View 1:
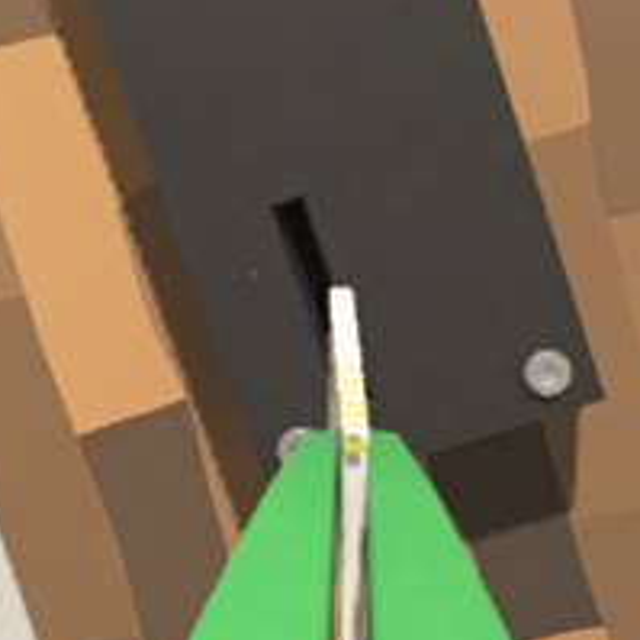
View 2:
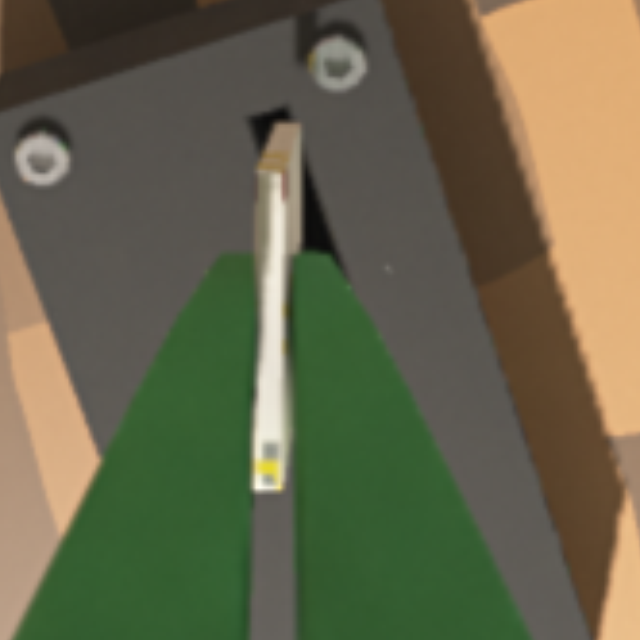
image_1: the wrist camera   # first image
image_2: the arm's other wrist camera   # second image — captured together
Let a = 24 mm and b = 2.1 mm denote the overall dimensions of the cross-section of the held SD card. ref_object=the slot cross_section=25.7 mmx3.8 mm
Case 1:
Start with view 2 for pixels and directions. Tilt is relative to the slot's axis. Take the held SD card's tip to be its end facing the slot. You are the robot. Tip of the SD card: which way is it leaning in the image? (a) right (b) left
a

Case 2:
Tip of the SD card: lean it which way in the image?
Left

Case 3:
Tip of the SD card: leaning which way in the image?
Right

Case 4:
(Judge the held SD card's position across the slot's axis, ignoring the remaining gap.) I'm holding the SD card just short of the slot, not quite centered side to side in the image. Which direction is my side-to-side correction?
Rightward.

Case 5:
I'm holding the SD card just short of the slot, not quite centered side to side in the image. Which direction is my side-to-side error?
Leftward.

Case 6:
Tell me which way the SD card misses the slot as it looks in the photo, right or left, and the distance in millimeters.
Left, 2.1 millimeters

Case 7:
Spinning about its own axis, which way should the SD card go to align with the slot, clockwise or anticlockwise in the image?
It should go anticlockwise.

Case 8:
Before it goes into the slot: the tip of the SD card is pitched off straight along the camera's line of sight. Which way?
Away from the lens

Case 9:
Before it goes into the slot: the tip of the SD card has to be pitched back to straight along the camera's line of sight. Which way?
Toward the lens

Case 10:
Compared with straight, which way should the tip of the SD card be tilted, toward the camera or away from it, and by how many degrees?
Toward the camera, 9°

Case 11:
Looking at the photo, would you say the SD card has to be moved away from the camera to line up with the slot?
Yes

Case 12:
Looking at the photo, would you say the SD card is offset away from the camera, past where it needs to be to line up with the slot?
No

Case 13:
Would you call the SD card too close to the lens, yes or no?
Yes
